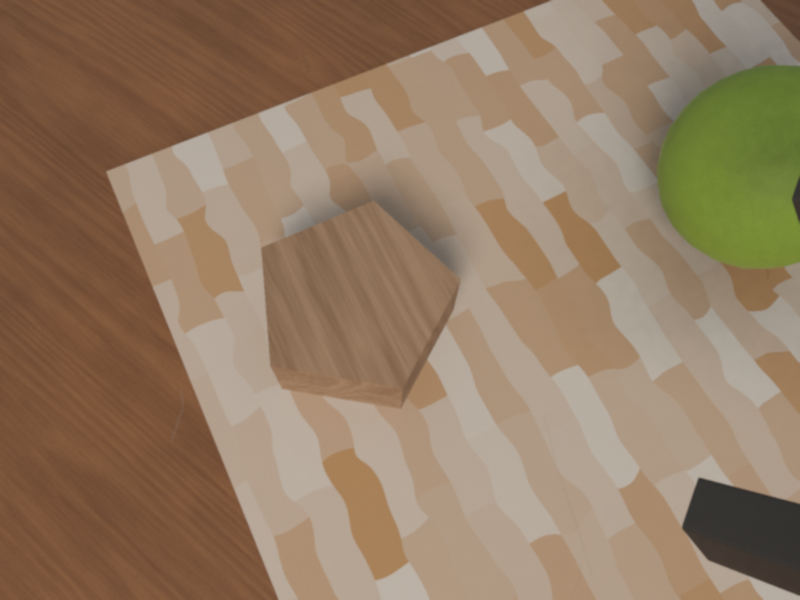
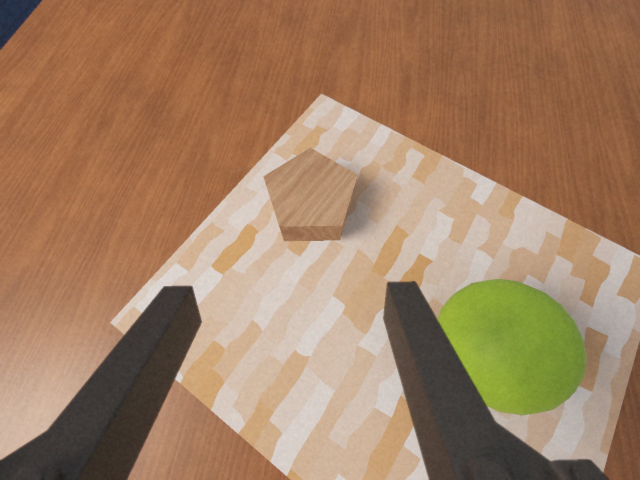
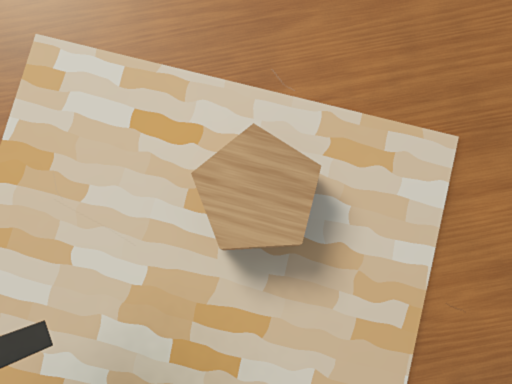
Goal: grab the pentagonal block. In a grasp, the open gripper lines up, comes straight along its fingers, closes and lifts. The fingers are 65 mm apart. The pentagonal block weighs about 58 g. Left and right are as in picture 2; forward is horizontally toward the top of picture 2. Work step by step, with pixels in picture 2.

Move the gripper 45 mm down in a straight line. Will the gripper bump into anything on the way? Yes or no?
Path of the gripper's tip: [291, 303] to [299, 319]
Height above the table: 116 mm to 71 mm
Nothing is in the way.
Answer: No
